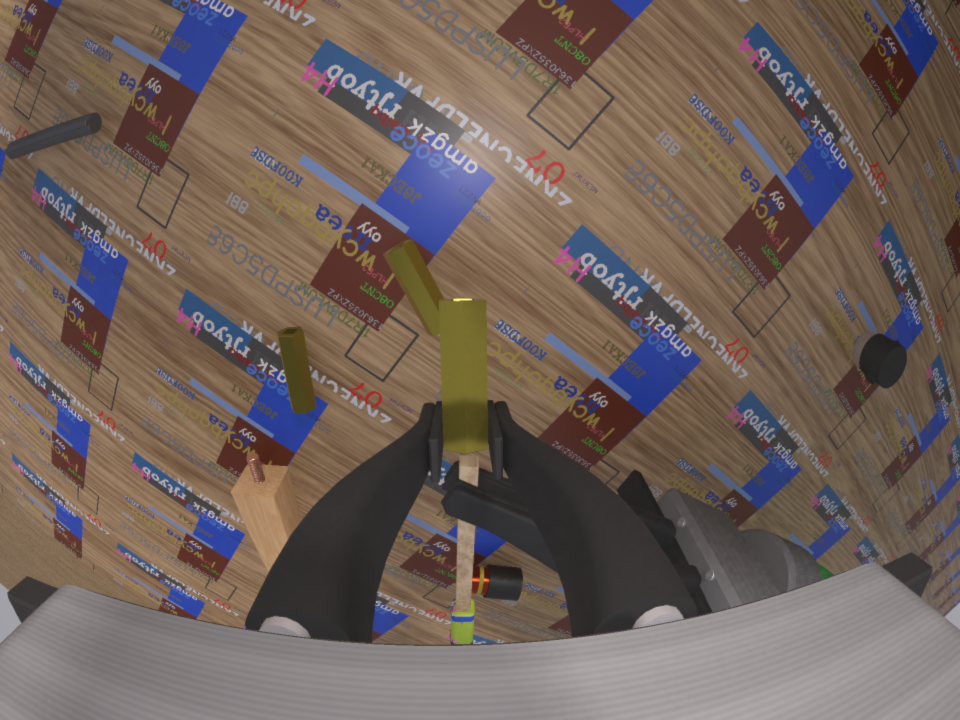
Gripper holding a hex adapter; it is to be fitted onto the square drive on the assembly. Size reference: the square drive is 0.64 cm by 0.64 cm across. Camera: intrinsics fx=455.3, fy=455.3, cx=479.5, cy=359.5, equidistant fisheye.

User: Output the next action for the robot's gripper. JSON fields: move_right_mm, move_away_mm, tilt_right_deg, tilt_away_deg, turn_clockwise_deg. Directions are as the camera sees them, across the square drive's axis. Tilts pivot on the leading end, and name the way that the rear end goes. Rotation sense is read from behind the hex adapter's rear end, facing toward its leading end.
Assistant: {"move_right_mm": 1.2, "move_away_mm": 1.9, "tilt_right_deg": 3, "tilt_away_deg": -12, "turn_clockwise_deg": 0}
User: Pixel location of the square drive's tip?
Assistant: [469, 461]
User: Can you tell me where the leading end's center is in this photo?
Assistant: [465, 445]
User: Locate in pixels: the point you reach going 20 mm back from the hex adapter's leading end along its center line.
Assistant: [464, 384]
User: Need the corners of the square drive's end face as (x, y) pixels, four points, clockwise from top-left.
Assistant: [459, 455], [478, 455], [478, 466], [459, 466]
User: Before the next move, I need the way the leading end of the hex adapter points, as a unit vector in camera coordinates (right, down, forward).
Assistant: [0.01, 0.98, 0.18]
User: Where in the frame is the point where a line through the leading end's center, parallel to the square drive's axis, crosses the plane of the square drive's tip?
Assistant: [465, 464]
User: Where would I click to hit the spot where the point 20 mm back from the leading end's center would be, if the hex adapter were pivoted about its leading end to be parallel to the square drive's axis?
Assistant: [468, 389]
